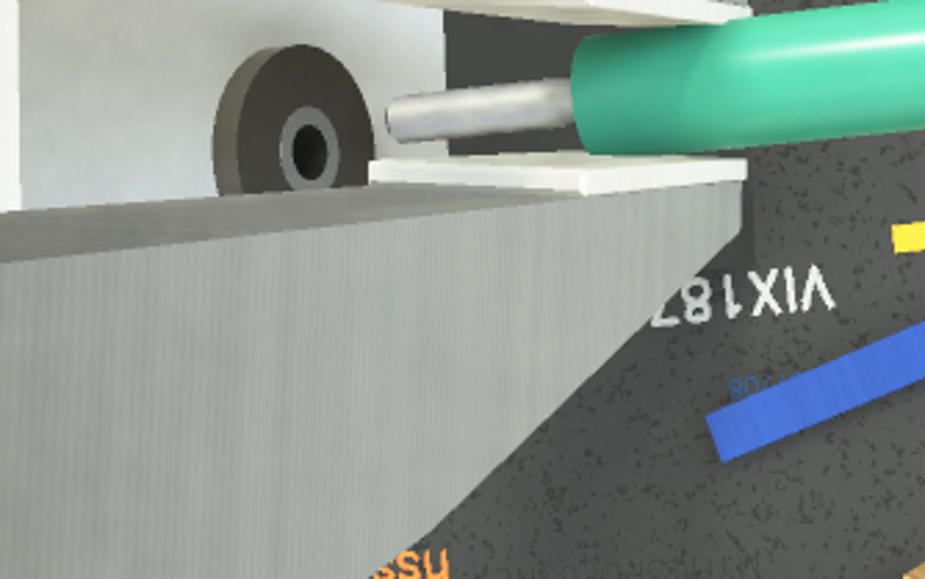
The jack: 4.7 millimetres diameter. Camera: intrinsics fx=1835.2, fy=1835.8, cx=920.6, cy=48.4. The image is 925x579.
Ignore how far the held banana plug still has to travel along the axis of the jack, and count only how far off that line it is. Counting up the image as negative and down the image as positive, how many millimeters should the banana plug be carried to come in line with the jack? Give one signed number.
+2.1 mm
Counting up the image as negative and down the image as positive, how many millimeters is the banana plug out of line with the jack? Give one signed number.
-2.1 mm
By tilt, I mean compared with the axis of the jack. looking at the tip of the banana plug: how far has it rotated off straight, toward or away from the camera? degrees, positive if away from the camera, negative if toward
-6°
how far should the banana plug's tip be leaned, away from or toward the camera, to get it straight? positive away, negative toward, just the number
+6°
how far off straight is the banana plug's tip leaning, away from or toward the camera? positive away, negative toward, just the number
-6°
